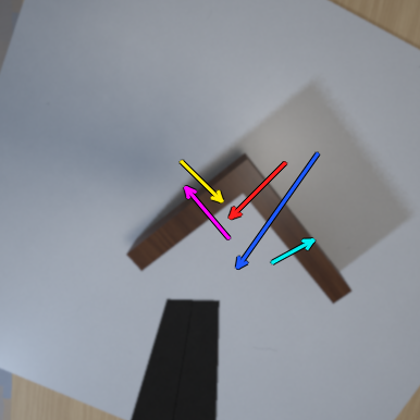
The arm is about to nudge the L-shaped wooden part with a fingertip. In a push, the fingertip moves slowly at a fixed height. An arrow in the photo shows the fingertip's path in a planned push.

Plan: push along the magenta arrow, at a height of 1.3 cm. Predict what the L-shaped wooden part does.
It slides, and turns clockwise by about 15° (seen from above).
